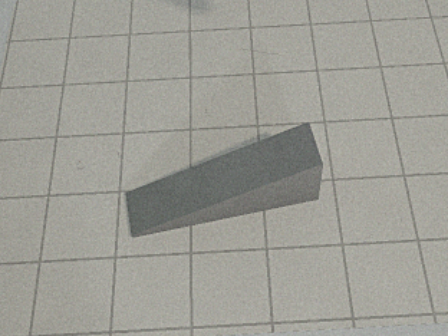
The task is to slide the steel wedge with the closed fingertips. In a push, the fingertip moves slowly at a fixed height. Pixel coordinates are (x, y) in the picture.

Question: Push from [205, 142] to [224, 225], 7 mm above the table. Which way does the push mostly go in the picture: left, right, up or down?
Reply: down

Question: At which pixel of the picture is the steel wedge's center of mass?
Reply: [247, 180]

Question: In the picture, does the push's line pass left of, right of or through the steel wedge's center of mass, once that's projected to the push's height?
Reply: Left of it

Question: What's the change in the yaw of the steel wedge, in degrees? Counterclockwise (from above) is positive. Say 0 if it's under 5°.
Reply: 45
